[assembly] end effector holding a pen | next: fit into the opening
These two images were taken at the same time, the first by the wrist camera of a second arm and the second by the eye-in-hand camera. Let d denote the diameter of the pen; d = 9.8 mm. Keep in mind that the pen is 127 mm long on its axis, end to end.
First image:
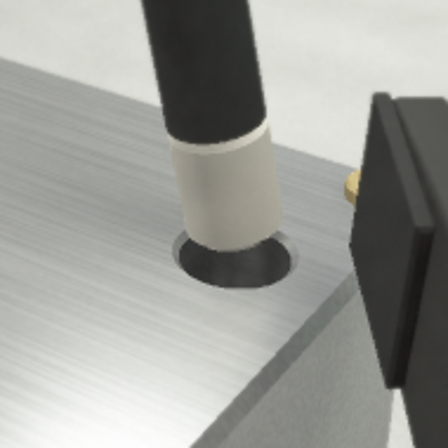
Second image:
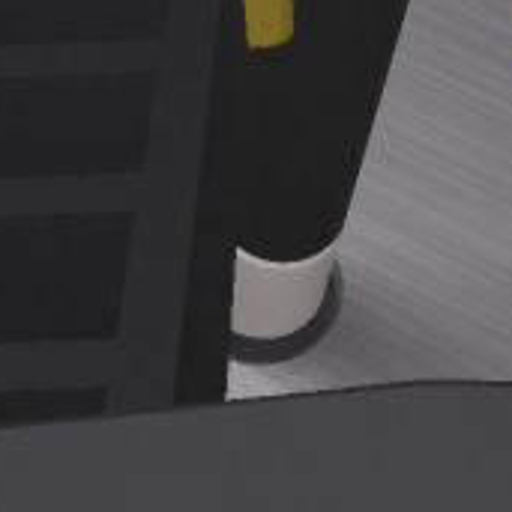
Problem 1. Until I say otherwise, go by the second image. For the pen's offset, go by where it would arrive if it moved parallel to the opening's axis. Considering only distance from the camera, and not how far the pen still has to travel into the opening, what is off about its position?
It is too close to the camera
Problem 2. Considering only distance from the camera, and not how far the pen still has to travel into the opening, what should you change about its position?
Move it farther from the camera
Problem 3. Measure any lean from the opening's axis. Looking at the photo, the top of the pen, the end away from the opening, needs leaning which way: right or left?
left
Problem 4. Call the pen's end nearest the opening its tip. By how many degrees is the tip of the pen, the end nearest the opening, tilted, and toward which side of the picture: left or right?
10.8° to the left
